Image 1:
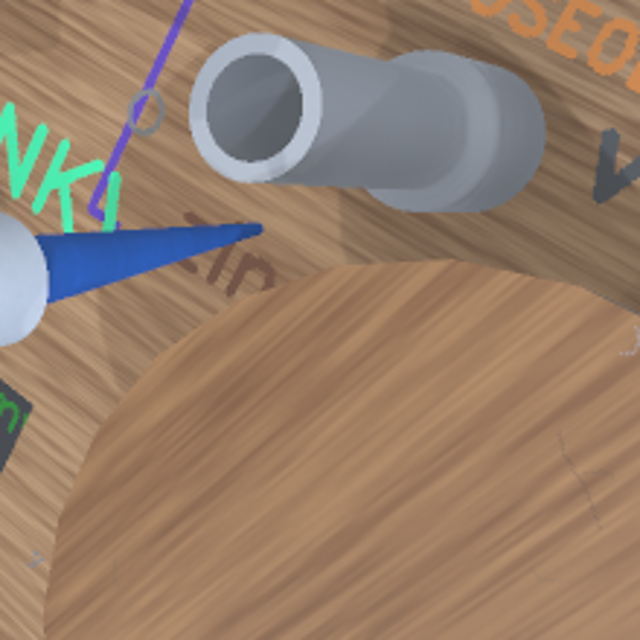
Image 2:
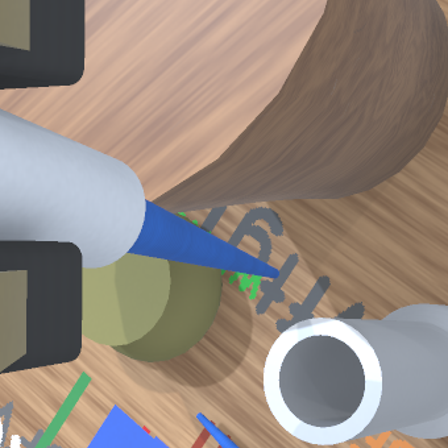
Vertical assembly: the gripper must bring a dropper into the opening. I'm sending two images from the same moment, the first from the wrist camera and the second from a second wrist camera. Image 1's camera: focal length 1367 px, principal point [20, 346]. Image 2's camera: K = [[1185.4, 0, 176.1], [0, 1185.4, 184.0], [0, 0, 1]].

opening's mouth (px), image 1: [253, 108]
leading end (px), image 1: [257, 228]
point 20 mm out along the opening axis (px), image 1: [158, 95]
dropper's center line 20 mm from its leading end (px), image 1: [158, 247]
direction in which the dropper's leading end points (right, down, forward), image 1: [0.60, -0.16, 0.78]
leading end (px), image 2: [274, 273]
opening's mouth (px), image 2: [321, 380]
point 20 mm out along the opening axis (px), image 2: [261, 386]
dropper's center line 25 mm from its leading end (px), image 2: [188, 243]
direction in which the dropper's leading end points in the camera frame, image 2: [0.45, 0.19, 0.87]
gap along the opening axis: 7.8 mm
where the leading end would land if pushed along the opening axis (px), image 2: [296, 276]
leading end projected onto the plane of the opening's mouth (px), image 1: [290, 228]
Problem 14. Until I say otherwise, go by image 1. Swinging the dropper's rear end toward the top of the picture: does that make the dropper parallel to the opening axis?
yes
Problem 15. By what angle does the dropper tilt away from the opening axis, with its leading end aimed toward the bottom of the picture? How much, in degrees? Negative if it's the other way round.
-5
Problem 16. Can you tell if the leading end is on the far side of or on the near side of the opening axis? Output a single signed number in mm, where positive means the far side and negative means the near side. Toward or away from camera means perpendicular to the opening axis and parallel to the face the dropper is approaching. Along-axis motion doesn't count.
-5.9
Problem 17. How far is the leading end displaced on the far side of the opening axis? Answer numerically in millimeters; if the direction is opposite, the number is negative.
-5.9
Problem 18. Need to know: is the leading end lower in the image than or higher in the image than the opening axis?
lower
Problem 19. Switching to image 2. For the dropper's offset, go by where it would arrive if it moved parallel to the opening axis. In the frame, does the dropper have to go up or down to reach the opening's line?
It has to go down in the frame.
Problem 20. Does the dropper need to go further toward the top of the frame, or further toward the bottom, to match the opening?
Further toward the bottom
